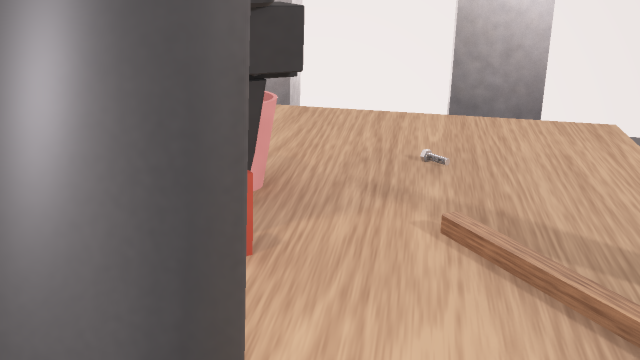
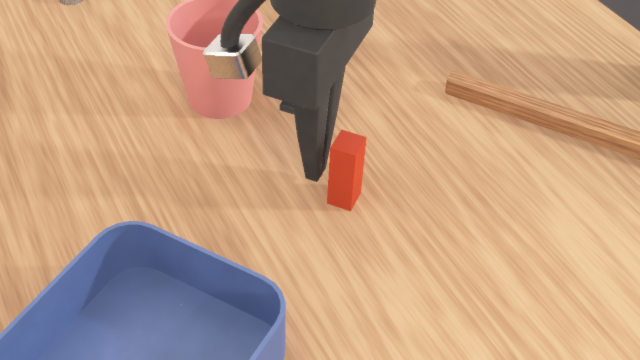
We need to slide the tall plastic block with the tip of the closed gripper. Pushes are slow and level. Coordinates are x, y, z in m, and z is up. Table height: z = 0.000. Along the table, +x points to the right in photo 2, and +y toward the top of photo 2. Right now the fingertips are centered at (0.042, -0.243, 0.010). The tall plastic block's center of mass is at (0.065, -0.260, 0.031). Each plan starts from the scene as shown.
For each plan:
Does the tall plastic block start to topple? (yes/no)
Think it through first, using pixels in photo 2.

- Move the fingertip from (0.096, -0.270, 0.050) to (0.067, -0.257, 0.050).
Center of mass: (346, 171)
Path: (388, 163) to (349, 151)
The push is 0.050 m up, and the edge of the base is 0.011 m past the center of mass.
Tipping takes table friction over about 0.2, and most tables have more.
Answer: yes

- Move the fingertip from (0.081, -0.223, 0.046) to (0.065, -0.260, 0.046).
Center of mass: (346, 171)
Path: (365, 126) to (347, 157)
The push is 0.046 m up, and the edge of the base is 0.011 m past the center of mass.
Tipping takes table friction over about 0.2, and most tables have more.
Answer: yes
